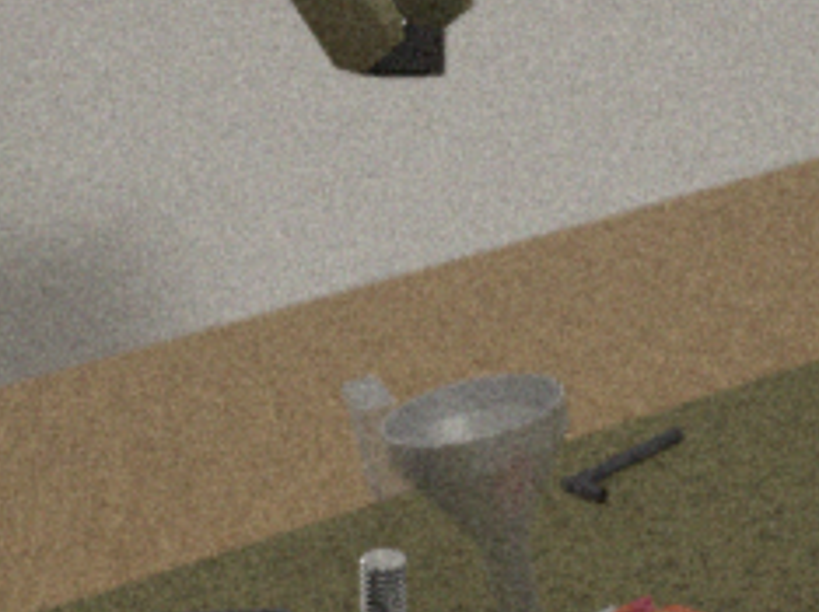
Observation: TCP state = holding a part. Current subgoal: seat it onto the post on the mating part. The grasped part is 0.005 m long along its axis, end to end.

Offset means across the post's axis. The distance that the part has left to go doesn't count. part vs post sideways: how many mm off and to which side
2 mm, right

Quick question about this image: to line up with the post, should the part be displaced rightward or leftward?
It should be displaced leftward.

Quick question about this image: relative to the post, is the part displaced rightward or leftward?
It's displaced rightward.

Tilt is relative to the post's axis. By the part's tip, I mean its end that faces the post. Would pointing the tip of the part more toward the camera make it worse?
Yes

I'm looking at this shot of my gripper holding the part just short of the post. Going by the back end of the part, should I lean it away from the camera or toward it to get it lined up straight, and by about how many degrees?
Toward the camera, 7°
